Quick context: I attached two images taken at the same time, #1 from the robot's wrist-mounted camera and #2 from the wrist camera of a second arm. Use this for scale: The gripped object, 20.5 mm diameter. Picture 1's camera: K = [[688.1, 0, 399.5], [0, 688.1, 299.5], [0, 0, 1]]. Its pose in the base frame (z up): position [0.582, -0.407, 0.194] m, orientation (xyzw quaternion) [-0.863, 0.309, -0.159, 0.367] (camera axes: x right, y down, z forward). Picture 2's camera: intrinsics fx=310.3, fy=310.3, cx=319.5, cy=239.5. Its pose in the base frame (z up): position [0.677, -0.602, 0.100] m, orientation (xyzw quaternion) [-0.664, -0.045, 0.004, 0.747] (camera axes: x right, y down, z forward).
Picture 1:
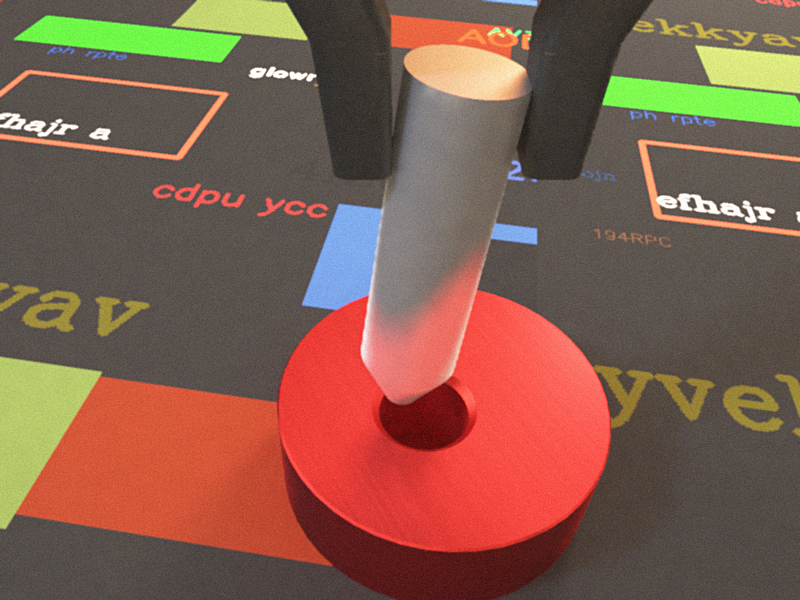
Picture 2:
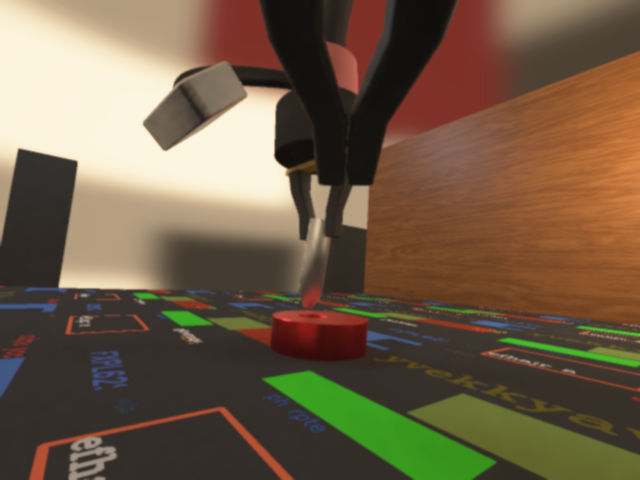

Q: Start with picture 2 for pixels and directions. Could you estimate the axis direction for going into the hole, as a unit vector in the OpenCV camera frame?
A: [-0.06, 0.99, -0.11]

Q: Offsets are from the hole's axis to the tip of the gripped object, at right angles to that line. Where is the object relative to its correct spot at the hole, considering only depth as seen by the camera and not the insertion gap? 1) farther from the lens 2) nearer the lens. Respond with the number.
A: 1

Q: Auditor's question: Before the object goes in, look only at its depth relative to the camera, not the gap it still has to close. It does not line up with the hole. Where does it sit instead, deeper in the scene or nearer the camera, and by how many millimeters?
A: Deeper in the scene, 3.6 mm

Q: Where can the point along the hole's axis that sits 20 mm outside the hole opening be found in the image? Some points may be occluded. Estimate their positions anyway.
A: (314,291)

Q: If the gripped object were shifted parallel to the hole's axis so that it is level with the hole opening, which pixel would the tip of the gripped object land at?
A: (307,315)

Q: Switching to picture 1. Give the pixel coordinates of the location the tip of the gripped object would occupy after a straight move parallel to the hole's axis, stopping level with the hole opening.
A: (399,409)

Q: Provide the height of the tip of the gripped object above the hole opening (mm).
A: 6.3 mm

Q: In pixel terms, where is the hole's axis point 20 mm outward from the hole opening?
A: (431,348)

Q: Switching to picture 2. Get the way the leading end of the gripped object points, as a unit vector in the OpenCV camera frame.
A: [-0.16, 0.98, -0.08]

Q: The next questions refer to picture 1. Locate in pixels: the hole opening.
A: (424,407)

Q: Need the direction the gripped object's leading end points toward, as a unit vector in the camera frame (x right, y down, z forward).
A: [-0.14, 0.75, 0.64]

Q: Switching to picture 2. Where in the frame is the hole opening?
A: (312,315)

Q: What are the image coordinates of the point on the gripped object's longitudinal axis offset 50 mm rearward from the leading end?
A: (316,249)

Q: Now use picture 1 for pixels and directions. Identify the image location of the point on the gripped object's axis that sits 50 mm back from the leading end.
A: (440,206)

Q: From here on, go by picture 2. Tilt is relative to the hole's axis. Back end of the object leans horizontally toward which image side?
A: Right

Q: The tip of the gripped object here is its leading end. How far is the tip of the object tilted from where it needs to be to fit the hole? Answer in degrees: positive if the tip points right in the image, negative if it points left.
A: -6°

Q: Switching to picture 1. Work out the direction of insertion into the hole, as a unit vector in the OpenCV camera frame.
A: [-0.05, 0.73, 0.68]

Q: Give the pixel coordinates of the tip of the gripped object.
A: (400,392)

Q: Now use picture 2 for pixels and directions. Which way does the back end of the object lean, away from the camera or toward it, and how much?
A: Toward the camera, 2 degrees.

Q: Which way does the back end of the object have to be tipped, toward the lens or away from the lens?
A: Away from the lens

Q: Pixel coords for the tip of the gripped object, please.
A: (307,307)

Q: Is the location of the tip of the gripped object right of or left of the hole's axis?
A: Left

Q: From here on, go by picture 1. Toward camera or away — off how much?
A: 1.4 mm toward the camera.
